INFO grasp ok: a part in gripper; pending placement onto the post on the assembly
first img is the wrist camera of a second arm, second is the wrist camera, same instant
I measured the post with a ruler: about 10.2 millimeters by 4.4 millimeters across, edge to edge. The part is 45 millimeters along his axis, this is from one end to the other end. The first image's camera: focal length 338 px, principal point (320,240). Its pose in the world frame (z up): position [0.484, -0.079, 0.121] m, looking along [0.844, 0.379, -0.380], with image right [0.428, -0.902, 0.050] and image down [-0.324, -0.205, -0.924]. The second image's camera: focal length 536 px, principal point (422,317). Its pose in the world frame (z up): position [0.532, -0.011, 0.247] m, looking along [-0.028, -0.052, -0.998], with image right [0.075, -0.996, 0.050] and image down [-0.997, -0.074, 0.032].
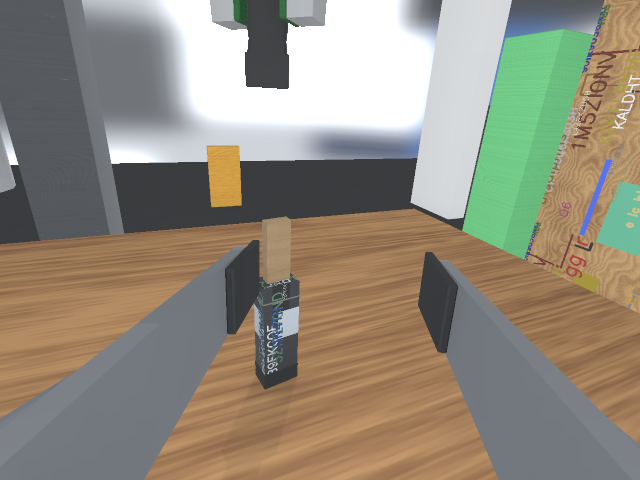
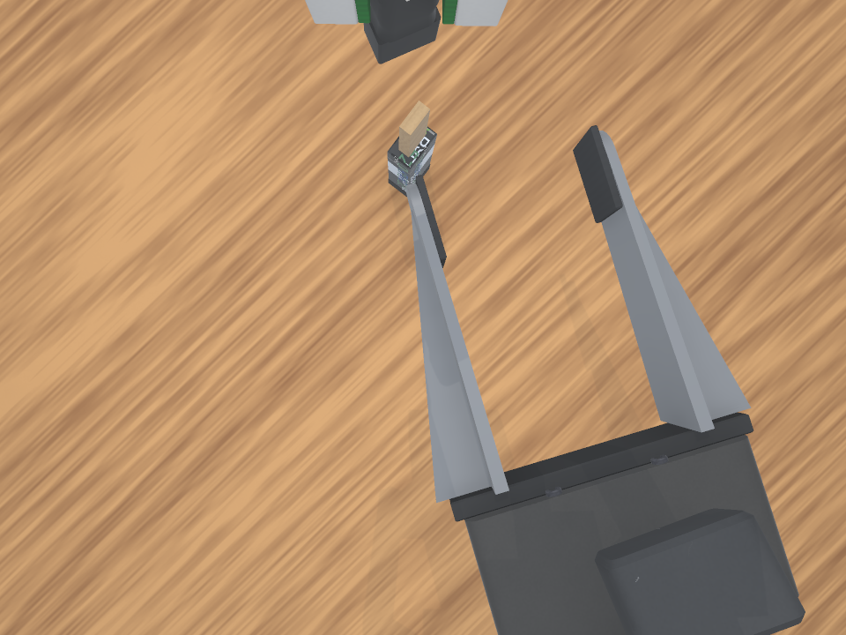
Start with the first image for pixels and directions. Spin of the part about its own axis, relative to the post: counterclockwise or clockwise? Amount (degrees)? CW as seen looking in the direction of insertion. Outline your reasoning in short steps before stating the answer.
Across its bottom, its midline runs from (247,86) to (288,89)
Matched to the post, that would run from (248,86) to (286,88)
So it's rolled about 28° clockwise
Final answer: clockwise, 28°
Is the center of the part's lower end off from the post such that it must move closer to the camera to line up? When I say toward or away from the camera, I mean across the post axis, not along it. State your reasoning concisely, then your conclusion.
The first image: bottom at (267,87), post at (276,219)
The second image: bottom at (400,34), post at (414,117)
Let g be the gap along the axis, d the offset away from the first image's camera, and s the offset to the right in the first image
s ≈ -3.0 mm
In the first image it looks 45.4 mm out along the axis: 0.94 g + 0.33 d = 45.4
In the second image it looks 16.9 mm out along the axis: 0.32 g + 0.78 d + 0.53 s = 16.9
Solving: g = 46.7 mm, d = 4.5 mm
Final answer: yes
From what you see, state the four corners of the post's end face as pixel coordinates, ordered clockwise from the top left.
(262,219), (286,216), (291,219), (266,223)
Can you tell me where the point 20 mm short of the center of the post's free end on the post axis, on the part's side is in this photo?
(276,167)
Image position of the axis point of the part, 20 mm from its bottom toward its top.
(267,19)
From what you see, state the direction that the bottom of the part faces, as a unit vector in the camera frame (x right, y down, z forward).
[-0.06, 0.90, 0.43]
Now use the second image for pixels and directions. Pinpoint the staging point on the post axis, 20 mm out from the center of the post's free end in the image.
(417,93)
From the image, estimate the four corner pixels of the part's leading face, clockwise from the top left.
(363,29), (421,4), (436,40), (379,65)
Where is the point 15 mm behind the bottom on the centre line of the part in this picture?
(403,0)
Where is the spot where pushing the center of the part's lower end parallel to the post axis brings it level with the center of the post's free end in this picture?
(399,108)
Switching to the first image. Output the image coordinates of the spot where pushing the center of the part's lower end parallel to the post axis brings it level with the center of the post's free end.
(268,216)
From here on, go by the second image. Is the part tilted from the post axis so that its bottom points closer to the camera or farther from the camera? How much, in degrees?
farther, 3°
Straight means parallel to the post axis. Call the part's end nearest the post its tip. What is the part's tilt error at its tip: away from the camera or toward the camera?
The tip is off by 3° away from the camera.
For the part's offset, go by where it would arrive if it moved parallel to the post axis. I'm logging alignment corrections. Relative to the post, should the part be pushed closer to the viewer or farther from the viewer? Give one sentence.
It should be pushed closer to the viewer.
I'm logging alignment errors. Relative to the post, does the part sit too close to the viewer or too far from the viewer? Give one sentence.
It sits too far from the viewer.
